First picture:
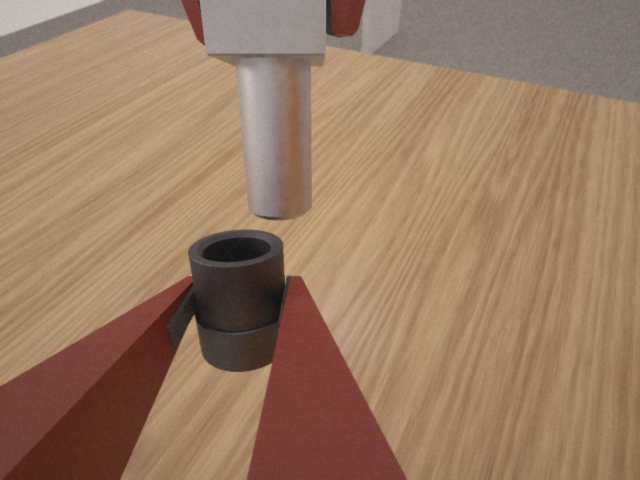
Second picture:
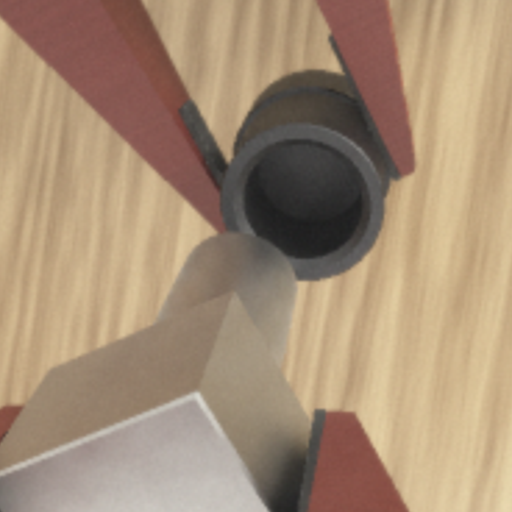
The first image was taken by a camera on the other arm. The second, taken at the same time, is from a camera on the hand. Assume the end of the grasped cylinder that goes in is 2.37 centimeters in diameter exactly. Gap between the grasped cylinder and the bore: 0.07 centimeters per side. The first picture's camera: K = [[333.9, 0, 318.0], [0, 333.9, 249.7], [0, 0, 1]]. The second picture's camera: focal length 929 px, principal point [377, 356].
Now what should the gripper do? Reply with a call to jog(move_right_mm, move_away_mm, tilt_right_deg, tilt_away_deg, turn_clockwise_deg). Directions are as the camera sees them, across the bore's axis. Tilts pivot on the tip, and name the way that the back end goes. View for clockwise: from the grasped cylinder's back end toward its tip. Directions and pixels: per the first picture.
jog(-17.2, -3.1, 0, 0, 0)
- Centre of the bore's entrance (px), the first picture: [236, 245]
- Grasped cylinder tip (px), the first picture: [280, 211]
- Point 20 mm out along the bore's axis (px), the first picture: [231, 192]
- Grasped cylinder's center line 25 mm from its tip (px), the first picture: [277, 142]
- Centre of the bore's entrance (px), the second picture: [302, 206]
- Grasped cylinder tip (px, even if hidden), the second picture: [240, 282]
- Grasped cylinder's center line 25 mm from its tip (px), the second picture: [220, 339]
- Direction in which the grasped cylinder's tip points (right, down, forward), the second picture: [0.02, -0.48, 0.88]
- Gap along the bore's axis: 11.1 mm
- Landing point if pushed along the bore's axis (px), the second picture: [247, 261]
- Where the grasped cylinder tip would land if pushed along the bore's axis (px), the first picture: [281, 239]
